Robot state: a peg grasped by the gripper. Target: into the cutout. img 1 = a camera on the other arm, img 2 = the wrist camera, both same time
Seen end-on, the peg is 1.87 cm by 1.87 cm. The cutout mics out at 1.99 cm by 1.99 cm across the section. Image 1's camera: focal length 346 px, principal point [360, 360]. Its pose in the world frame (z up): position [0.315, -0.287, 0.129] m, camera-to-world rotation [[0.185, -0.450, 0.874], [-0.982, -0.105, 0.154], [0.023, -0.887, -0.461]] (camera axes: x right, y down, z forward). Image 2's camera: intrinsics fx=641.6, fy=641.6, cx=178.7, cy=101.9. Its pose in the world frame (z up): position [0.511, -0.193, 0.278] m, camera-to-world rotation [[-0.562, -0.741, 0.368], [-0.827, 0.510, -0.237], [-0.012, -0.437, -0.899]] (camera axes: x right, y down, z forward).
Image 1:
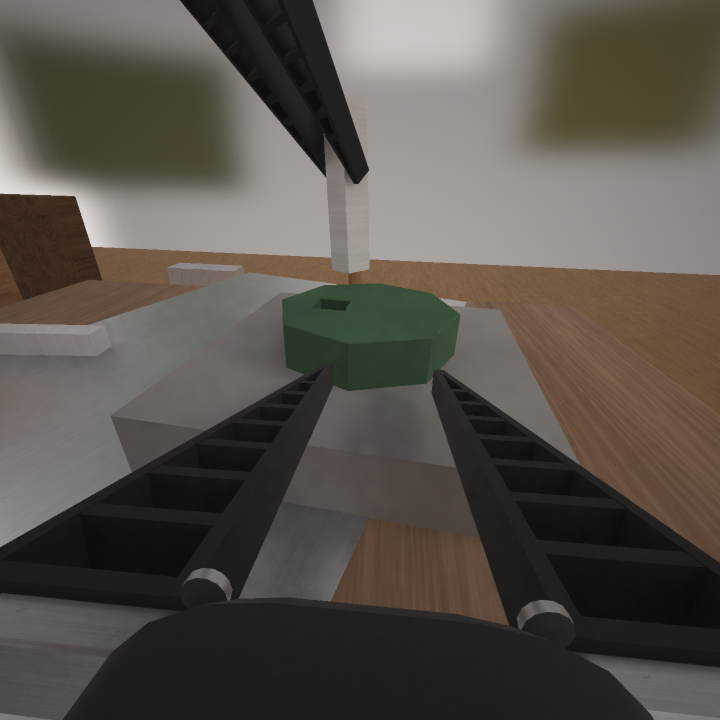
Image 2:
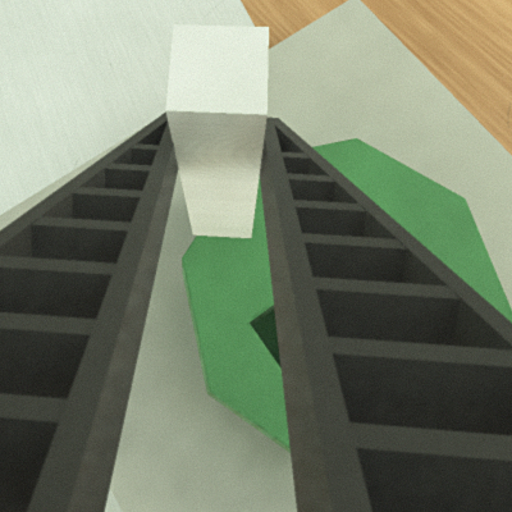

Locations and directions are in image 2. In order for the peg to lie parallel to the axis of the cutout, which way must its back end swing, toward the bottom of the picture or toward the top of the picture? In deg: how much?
Up, 1 degree
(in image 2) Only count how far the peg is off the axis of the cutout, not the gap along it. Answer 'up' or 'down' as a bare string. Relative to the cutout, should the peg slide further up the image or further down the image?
down
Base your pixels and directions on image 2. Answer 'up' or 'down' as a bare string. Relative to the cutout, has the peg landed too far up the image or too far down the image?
up
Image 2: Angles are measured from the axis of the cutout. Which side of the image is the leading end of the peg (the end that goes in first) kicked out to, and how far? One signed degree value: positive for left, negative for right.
-3°
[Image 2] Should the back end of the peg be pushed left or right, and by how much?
Right, 3°
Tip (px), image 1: [350, 269]
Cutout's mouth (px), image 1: [331, 303]
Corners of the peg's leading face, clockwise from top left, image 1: [332, 269], [352, 266], [369, 269], [348, 273]
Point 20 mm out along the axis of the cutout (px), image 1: [331, 270]
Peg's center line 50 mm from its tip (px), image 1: [347, 190]
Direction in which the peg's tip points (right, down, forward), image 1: [0.03, 0.90, 0.43]
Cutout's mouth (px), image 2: [293, 330]
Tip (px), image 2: [223, 208]
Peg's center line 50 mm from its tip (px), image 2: [221, 155]
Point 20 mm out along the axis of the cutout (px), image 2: [303, 322]
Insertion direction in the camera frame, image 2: [0.01, 0.44, 0.90]
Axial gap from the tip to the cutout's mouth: 11 mm
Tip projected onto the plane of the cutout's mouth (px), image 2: [221, 217]
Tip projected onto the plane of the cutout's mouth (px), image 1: [350, 285]
